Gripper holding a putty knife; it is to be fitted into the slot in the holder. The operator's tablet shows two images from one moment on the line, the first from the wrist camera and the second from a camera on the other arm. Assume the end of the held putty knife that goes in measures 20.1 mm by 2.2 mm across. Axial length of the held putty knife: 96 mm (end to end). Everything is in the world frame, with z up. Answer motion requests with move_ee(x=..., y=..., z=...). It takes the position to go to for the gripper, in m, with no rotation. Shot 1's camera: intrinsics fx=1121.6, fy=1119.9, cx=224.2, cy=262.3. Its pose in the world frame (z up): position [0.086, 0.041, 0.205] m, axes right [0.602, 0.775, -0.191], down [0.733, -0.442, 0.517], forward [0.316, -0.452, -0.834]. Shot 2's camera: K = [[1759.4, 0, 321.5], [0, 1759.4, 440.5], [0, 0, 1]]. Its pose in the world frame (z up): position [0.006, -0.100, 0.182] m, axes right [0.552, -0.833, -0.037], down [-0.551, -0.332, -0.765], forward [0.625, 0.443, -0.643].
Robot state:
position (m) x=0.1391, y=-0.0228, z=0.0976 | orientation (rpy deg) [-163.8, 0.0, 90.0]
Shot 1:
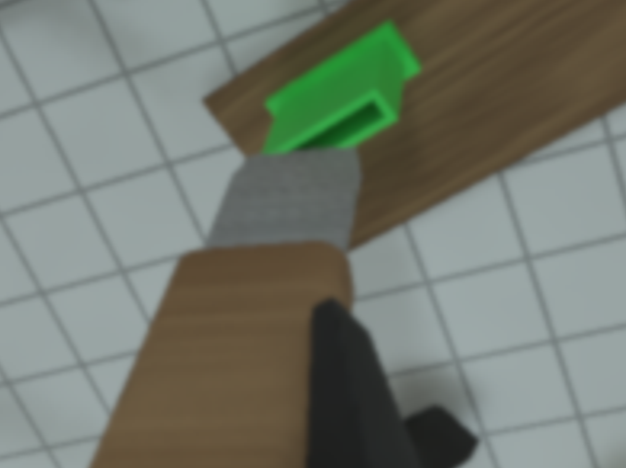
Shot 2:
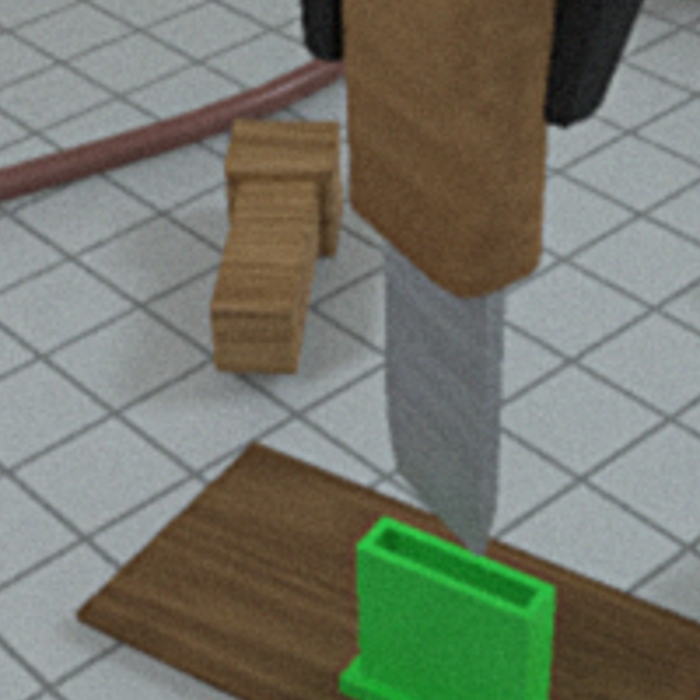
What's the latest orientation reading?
[-163.8, 0.0, 90.0]

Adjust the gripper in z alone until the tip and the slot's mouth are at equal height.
move_ee(x=0.1391, y=-0.0228, z=0.0852)

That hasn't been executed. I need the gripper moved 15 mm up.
move_ee(x=0.1391, y=-0.0228, z=0.1126)
